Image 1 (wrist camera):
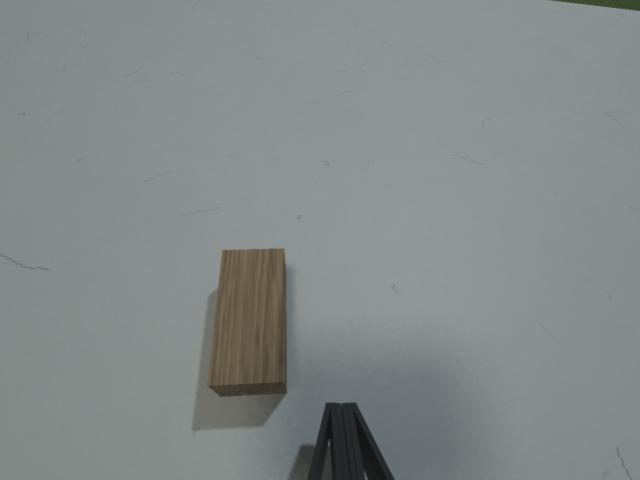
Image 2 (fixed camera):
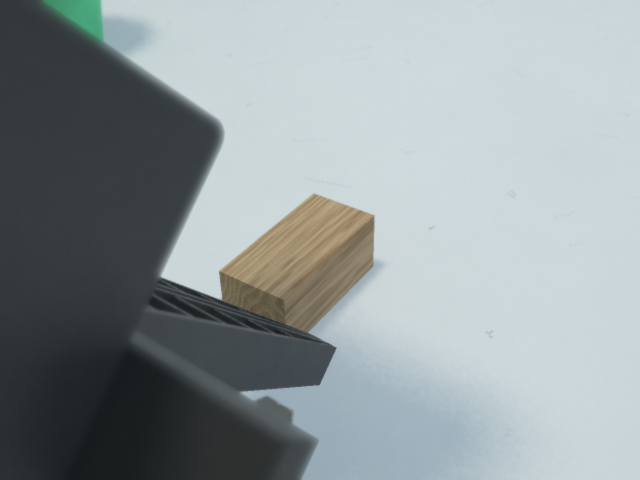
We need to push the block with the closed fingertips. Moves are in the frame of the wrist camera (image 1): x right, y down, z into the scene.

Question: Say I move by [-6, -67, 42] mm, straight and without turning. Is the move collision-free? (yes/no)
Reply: yes
